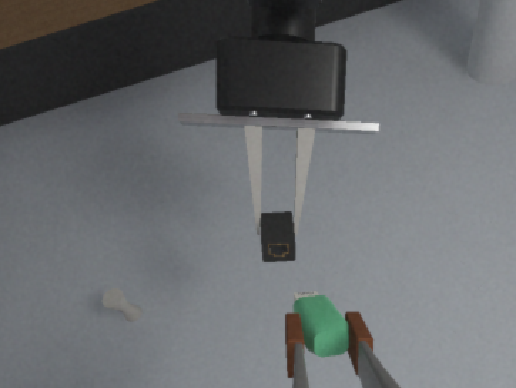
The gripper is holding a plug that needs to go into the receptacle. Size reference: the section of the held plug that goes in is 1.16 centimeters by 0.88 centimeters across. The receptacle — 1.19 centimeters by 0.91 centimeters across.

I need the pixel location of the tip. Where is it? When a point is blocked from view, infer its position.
[305, 298]

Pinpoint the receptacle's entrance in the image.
[278, 249]

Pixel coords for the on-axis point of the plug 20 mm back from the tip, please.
[314, 314]

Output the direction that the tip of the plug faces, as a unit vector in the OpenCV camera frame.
[-0.20, -0.25, 0.95]

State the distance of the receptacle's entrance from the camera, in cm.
26.2 cm

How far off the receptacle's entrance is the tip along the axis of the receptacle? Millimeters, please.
68 mm

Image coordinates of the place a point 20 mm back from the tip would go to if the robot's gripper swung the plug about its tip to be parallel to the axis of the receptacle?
[309, 329]

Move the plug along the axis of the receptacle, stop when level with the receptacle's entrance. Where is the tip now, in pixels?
[294, 221]

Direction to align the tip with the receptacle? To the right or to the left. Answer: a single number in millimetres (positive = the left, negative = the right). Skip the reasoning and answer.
12

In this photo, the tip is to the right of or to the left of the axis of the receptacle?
right

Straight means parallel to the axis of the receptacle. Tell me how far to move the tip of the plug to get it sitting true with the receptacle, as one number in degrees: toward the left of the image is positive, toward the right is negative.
-8°

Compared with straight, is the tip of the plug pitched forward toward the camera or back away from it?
The tip is pitched back away from the camera.

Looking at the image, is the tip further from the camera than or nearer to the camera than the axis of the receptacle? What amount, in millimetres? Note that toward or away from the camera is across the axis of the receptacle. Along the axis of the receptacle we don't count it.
21 mm nearer

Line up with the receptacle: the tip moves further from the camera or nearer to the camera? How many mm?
21 mm further
